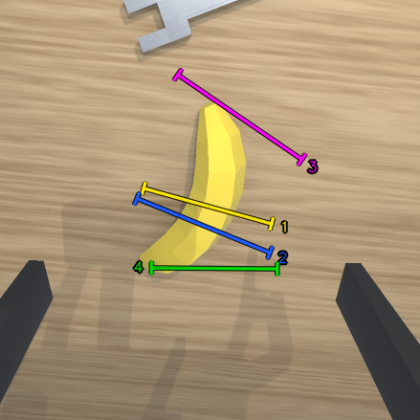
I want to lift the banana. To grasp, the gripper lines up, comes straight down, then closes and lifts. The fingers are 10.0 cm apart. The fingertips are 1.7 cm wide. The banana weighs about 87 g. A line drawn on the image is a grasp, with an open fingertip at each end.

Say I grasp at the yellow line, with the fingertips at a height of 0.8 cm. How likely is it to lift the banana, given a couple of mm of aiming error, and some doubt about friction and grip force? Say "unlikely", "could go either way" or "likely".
likely
